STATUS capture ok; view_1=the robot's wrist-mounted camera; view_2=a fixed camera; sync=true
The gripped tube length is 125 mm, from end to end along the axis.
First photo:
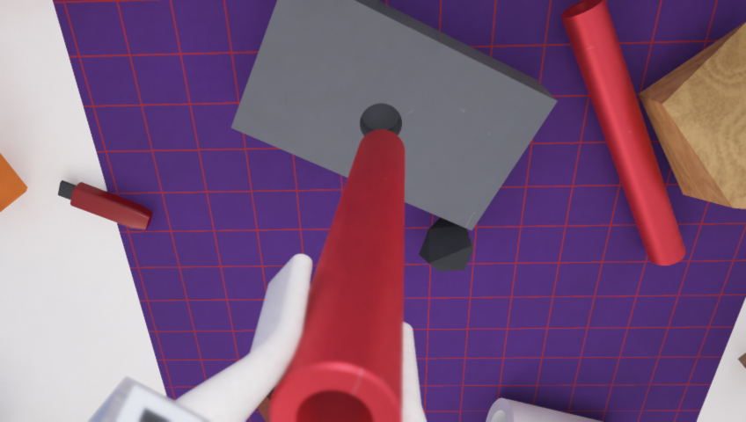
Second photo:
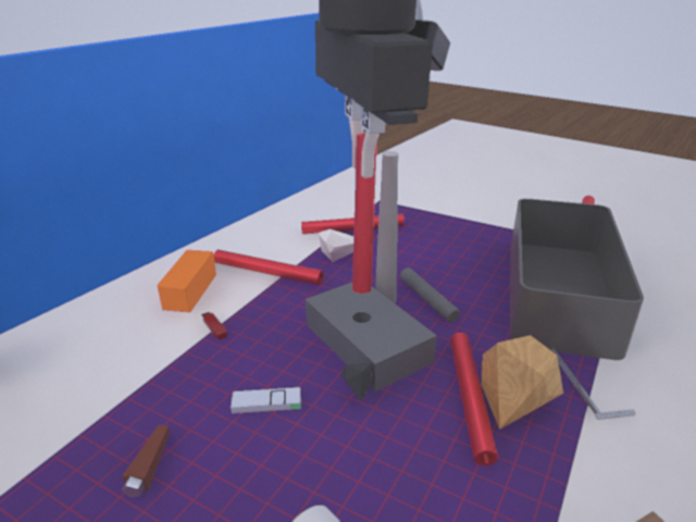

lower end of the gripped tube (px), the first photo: [381, 152]
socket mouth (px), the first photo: [380, 123]
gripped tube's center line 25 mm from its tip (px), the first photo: [377, 174]
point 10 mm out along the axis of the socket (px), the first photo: [381, 133]
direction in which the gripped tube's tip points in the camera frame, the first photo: [0.08, -0.35, 0.93]
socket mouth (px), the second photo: [361, 317]
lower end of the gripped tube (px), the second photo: [361, 289]
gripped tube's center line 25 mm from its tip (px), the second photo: [362, 261]
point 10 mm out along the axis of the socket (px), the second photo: [361, 307]
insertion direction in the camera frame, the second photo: [0.01, 0.87, 0.50]
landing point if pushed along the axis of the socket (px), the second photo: [361, 317]
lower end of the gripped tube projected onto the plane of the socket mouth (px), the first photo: [380, 123]
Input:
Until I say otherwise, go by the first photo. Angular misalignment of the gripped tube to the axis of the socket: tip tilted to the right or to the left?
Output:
right
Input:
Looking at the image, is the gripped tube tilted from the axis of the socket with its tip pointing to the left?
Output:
no
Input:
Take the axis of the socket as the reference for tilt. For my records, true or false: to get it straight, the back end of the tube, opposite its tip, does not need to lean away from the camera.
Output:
False
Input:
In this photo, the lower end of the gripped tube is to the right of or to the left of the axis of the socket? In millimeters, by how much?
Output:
0 mm
